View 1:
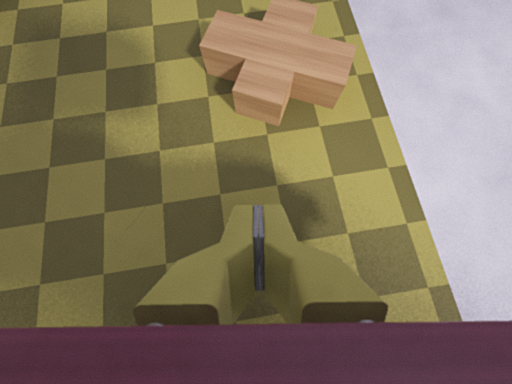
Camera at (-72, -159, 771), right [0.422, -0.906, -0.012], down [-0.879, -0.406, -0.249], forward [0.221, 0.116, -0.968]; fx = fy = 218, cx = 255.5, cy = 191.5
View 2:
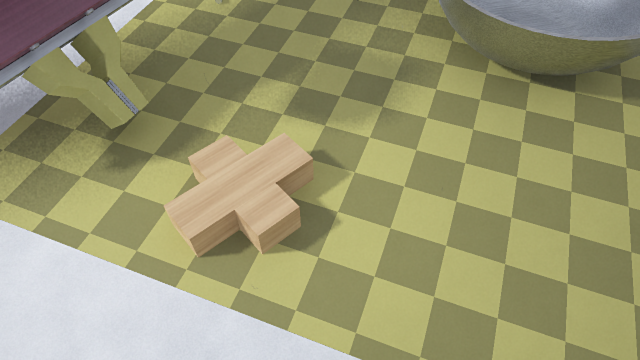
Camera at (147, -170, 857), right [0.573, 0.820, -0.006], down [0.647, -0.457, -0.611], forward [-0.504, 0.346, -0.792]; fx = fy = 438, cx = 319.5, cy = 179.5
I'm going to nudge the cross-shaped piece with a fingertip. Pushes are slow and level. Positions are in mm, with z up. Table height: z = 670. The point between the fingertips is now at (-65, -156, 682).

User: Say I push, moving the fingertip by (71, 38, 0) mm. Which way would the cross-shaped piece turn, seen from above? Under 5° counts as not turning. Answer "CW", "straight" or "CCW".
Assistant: CW
